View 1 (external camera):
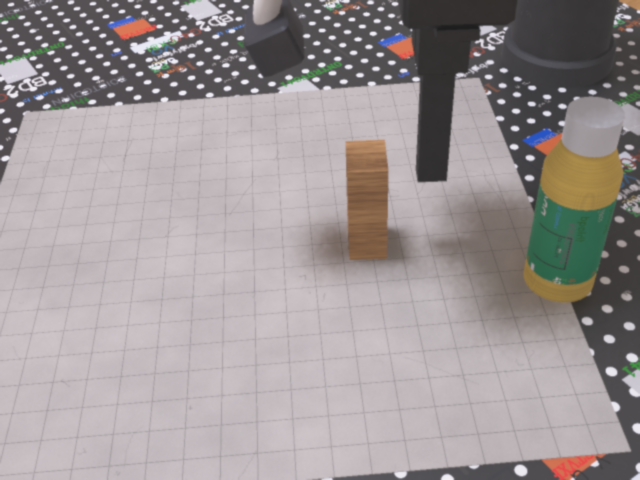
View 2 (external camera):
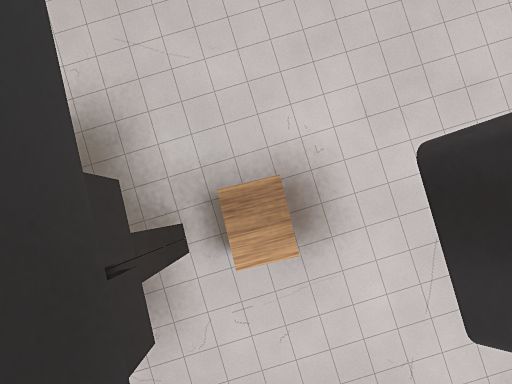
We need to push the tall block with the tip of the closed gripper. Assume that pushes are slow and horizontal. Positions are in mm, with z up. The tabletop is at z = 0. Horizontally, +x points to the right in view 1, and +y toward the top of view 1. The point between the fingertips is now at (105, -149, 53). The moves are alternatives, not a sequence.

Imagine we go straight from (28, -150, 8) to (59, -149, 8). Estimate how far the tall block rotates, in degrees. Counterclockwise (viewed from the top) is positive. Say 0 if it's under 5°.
0

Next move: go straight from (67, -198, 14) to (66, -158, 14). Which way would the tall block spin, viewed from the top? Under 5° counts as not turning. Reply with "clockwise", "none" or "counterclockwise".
none

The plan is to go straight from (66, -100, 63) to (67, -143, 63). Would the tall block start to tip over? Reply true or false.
true
